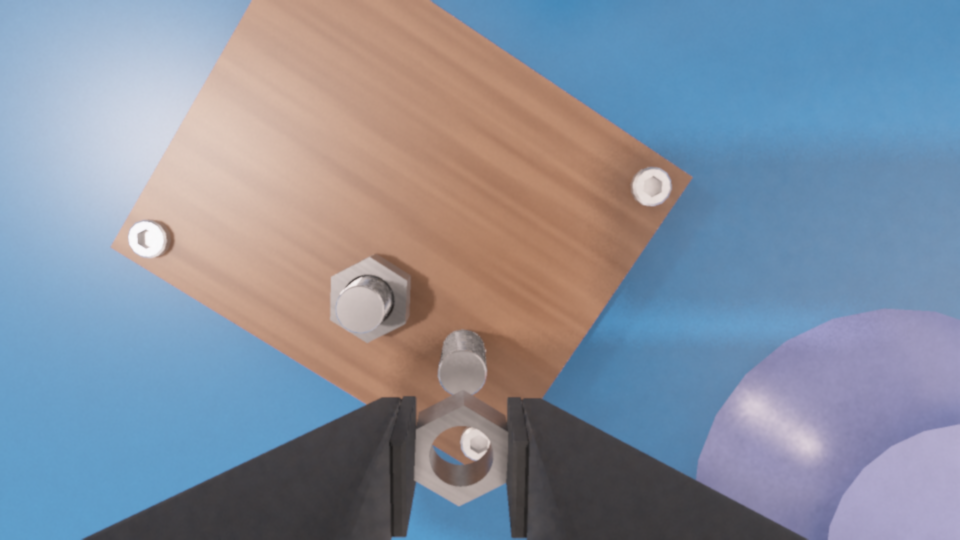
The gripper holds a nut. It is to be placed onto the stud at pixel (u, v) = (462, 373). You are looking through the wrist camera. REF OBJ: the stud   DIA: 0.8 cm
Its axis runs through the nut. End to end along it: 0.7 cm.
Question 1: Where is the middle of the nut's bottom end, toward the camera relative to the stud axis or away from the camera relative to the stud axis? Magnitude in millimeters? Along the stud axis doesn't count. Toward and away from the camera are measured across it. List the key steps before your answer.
Leading end at [460, 436], stud at [462, 373]
Gap along the axis ≈ 7.1 mm
Pushed straight on, it lands at [461, 419]
Its miss has a component of 45.4 px away from the camera
Scale that way ≈ 6.06 px/mm
Offset = 45.4 / 6.06 = 7.5 mm
Final answer: away, 7.5 mm
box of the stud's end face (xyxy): [438, 350, 486, 397]
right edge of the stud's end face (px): [486, 375]
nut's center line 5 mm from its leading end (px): [461, 450]
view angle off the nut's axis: 23°
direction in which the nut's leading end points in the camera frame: [-0.03, -0.15, 0.99]
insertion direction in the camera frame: [0.00, -0.13, 0.99]
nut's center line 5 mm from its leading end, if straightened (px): [460, 450]
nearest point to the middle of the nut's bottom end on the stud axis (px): [461, 387]
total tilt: 2°
